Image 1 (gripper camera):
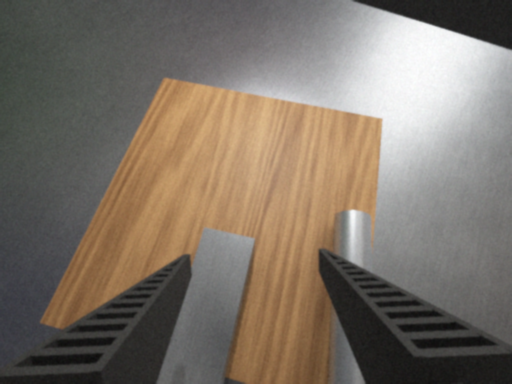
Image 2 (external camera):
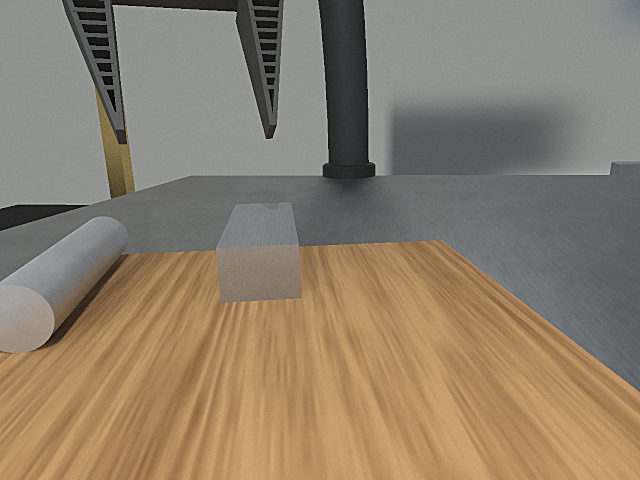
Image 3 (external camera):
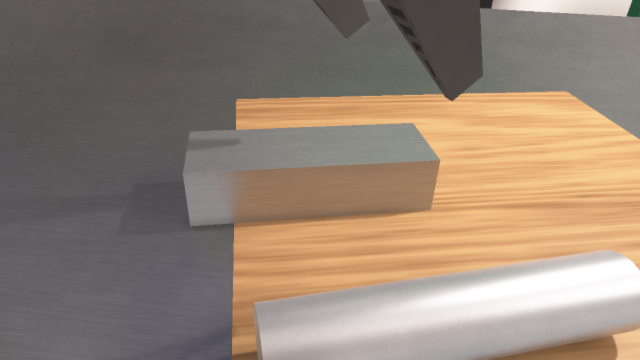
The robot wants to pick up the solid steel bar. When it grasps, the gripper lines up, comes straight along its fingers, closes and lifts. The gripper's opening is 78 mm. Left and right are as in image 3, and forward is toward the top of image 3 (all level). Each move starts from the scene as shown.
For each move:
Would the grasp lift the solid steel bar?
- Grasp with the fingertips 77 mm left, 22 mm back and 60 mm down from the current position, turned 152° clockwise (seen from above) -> No
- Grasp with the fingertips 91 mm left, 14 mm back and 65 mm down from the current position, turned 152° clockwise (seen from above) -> No
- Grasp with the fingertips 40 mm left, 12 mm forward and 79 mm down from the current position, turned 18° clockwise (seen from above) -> Yes
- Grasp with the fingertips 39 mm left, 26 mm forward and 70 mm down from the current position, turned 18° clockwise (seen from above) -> Yes
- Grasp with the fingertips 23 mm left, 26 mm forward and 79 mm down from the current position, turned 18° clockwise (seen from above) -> Yes
